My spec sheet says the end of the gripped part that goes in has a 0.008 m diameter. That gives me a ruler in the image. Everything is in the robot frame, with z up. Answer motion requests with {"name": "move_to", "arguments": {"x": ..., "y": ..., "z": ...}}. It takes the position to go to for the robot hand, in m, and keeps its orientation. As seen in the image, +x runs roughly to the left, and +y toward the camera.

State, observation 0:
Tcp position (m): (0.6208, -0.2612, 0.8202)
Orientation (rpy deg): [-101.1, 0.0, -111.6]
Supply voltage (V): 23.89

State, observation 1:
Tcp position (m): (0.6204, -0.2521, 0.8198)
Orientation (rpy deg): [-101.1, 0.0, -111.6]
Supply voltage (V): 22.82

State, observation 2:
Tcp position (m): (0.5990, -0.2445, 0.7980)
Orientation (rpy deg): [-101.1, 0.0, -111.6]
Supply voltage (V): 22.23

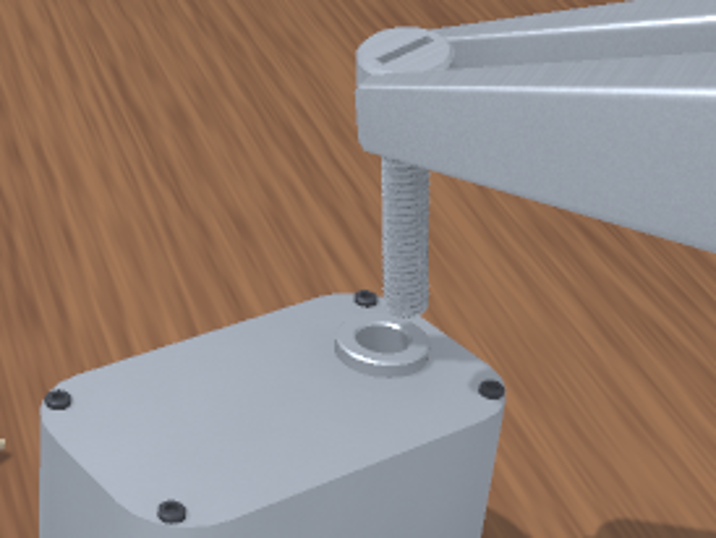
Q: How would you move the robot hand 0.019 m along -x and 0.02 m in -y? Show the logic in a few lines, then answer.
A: Now at (0.5990, -0.2445, 0.7980)
Move by (-0.0190, -0.0200, 0.0000)
x: 0.5990 - 0.0190 = 0.5800
y: -0.2445 - 0.0200 = -0.2645
z: 0.7980 + 0.0000 = 0.7980
Answer: {"name": "move_to", "arguments": {"x": 0.5800, "y": -0.2645, "z": 0.7980}}
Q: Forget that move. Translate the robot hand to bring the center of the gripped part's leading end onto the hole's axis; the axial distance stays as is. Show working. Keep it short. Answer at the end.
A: Now at (0.5990, -0.2445, 0.7980)
Move by (0.0033, 0.0011, 0.0000)
x: 0.5990 + 0.0033 = 0.6023
y: -0.2445 + 0.0011 = -0.2434
z: 0.7980 + 0.0000 = 0.7980
Answer: {"name": "move_to", "arguments": {"x": 0.6023, "y": -0.2434, "z": 0.7980}}
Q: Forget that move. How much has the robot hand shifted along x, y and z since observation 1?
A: (-0.0214, 0.0076, -0.0218)
